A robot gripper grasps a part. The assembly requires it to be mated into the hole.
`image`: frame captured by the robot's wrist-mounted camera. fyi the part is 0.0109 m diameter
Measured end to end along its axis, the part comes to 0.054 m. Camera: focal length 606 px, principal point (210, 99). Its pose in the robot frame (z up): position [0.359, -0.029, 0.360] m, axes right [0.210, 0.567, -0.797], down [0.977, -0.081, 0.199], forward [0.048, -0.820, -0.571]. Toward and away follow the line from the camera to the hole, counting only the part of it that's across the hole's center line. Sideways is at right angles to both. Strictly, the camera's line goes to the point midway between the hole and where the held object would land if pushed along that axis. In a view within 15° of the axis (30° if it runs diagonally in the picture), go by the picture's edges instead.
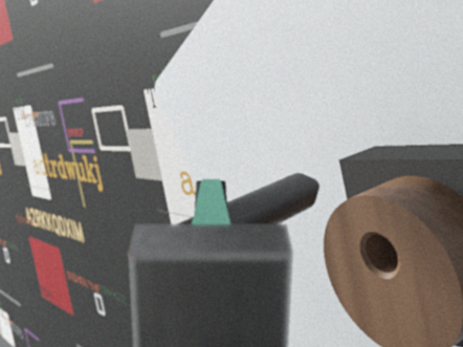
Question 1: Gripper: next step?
Tilt the part's rear end 3° toward the top of the picture and 11° to the far side, pivoting on its tip. Move the part 25.8 mm toward the bottom of the picture. Then guide it straight in.

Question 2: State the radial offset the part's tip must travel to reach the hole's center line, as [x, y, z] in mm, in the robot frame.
[23.7, 10.1, 0.0]

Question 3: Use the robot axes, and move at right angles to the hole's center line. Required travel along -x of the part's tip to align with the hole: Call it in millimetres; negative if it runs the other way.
-23.7

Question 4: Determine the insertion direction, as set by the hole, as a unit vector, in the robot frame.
[0.00, 0.00, -1.00]

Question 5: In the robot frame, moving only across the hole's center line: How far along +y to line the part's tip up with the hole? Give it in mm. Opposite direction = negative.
+10.1
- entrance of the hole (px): (378, 255)
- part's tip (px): (313, 185)
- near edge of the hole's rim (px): (392, 250)
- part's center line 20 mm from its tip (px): (272, 204)
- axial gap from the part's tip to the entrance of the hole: 10.3 mm
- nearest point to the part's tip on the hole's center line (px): (355, 267)
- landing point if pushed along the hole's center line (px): (337, 175)
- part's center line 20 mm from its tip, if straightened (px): (262, 205)
